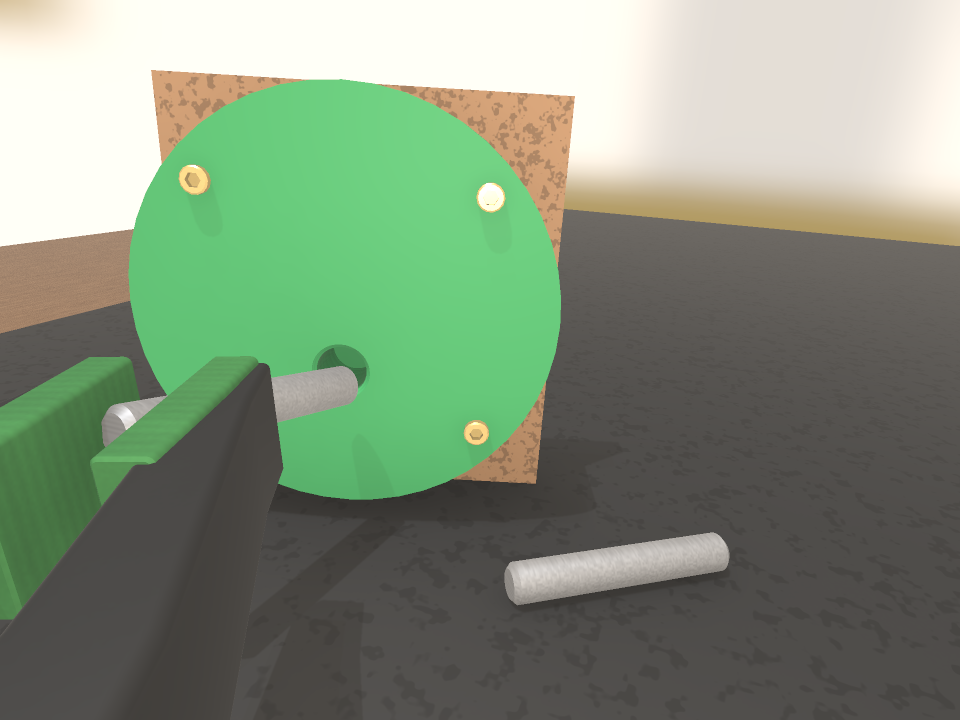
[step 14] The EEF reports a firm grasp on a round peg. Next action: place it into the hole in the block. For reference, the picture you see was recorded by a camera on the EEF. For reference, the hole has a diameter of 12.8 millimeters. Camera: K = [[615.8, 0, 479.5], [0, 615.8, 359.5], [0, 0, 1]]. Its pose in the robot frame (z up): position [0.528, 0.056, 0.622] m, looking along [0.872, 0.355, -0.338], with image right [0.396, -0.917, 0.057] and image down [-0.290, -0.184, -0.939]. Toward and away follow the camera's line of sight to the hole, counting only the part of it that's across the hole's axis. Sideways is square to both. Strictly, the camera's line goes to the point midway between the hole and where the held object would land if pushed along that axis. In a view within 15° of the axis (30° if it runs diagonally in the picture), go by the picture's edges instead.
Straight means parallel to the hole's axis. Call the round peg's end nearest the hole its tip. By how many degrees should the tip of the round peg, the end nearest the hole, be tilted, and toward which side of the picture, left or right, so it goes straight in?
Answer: 29° to the left
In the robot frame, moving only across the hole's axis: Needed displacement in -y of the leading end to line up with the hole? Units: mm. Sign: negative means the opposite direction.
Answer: -2
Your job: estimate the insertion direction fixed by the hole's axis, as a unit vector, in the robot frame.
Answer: [0.92, 0.39, 0.00]
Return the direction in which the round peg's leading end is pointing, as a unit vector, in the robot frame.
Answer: [0.98, -0.09, -0.17]
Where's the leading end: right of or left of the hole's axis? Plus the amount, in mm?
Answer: right, 3 mm
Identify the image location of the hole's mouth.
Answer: x=340, y=371
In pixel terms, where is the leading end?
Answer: x=345, y=384
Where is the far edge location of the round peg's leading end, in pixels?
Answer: x=339, y=395
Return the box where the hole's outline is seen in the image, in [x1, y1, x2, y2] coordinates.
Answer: [316, 348, 365, 394]
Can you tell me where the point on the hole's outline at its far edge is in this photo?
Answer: x=329, y=391
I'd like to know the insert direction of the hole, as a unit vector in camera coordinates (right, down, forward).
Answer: [0.01, -0.34, 0.94]
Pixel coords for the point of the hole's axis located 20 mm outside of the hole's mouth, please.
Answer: x=321, y=403
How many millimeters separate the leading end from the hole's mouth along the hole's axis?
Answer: 5 mm
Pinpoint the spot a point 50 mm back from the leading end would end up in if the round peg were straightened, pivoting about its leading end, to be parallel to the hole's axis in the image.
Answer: x=284, y=493
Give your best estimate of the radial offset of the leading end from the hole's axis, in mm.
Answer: 3 mm
